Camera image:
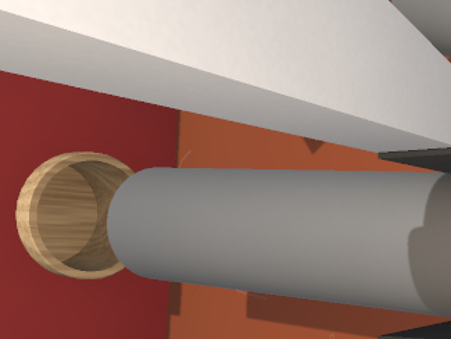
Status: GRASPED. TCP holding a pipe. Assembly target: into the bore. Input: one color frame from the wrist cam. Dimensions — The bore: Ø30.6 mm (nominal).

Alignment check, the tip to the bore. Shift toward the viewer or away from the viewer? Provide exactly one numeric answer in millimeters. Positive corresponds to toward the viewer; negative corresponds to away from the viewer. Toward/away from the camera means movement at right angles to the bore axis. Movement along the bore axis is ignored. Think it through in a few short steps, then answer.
Tip at (160, 223), bore at (95, 216)
Gap along the axis ≈ 27.9 mm
Pushed straight in, it lands at (92, 217)
Its miss has a component of 2.7 px toward the viewer
Scale that way ≈ 3.55 px/mm
Offset = 2.7 / 3.55 = 0.8 mm
Answer: -0.8
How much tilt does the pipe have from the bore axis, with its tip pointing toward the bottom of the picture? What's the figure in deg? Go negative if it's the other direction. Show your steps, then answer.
Tip at (160, 223)
50 mm back along its center line: (310, 234)
If it were straight, that would be at (310, 235)
The difference has a component of 1.5 px toward the top of the picture
At about 4.49 px/mm, that's 1.5 / 4.49 = 0.3 mm
Its tail end leans asin(0.3 / 50) = 0° that way
Answer: 0
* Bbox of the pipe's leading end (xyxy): [107, 167, 206, 278]
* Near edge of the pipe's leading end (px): (107, 219)
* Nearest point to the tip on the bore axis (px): (163, 221)
